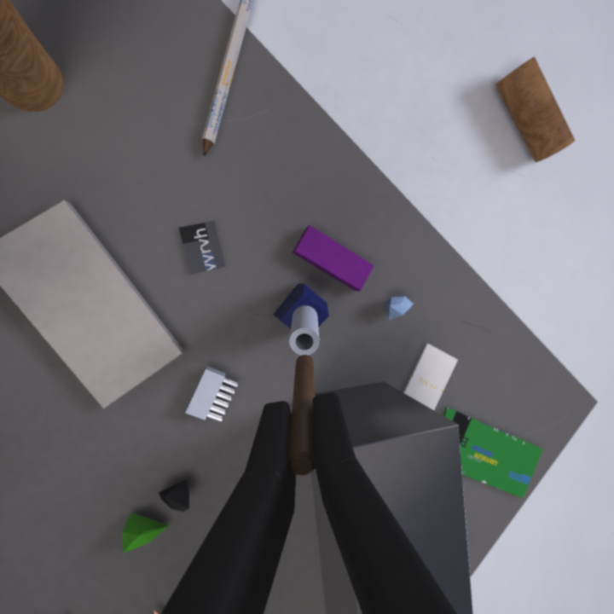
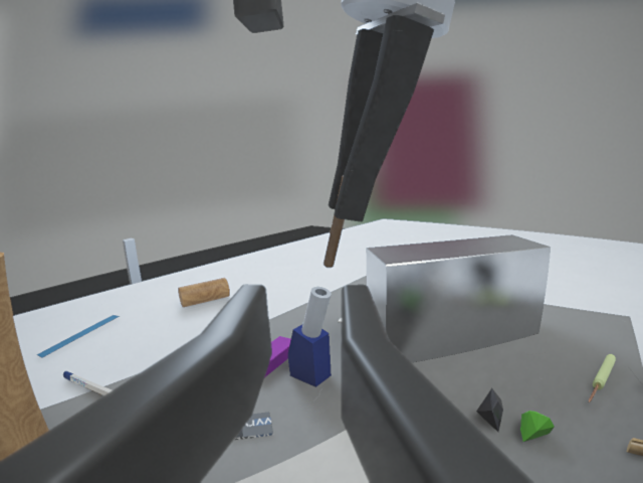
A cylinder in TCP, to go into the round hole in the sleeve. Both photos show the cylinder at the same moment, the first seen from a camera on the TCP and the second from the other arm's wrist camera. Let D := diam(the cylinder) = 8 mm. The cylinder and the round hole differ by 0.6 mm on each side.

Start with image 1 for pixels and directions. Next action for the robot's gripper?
It's lined up and straight, so slide it straight in.

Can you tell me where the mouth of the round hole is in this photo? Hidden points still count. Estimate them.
(304, 341)

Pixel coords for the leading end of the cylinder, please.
(304, 361)

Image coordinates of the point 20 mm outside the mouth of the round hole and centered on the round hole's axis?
(304, 359)

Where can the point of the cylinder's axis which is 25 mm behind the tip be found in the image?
(303, 389)

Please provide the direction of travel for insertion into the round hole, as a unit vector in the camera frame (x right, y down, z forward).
[0.00, -0.30, 0.95]

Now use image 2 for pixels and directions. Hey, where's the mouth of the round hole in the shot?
(321, 292)

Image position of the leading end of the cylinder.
(328, 266)

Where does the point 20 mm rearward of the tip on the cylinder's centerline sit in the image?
(333, 240)

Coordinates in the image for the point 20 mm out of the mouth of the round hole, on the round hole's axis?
(326, 268)

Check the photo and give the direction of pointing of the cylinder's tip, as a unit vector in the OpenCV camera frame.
[-0.19, 0.89, 0.40]

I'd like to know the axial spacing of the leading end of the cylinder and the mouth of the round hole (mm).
21.8

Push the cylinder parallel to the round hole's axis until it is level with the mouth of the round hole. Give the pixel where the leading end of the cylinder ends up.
(321, 291)

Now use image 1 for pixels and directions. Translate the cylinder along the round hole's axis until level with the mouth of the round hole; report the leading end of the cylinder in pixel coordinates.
(305, 342)

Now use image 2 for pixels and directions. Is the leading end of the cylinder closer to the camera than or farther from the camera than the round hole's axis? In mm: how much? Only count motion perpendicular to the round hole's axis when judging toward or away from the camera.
0.4 mm farther

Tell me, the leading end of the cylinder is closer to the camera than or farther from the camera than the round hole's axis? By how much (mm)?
0.4 mm farther
